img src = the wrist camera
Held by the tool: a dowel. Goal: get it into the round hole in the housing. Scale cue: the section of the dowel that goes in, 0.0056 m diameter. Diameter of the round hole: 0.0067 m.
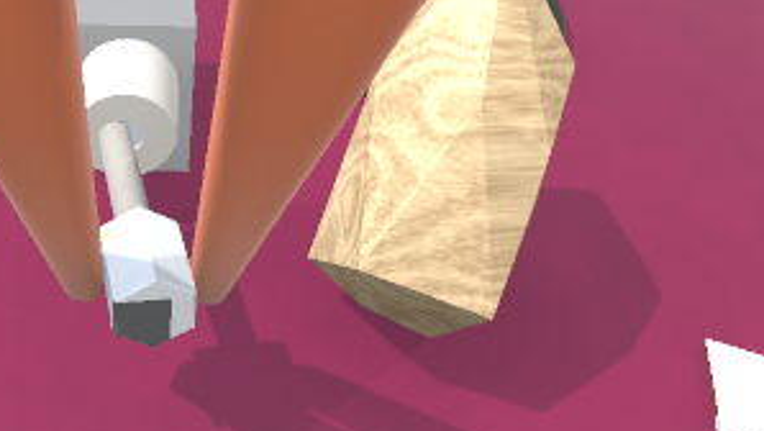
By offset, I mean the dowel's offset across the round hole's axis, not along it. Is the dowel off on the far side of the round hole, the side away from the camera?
No
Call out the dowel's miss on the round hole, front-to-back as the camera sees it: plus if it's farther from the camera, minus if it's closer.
-1.6 mm
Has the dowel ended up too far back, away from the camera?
No
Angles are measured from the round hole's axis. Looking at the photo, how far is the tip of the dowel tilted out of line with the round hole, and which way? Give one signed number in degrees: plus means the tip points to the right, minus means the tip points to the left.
-8.7°
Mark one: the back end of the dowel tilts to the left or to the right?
right
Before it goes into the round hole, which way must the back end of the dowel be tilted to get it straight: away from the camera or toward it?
The back end must be tilted 3.5° away from the camera.
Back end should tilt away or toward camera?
away
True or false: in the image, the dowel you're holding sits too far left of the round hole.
True
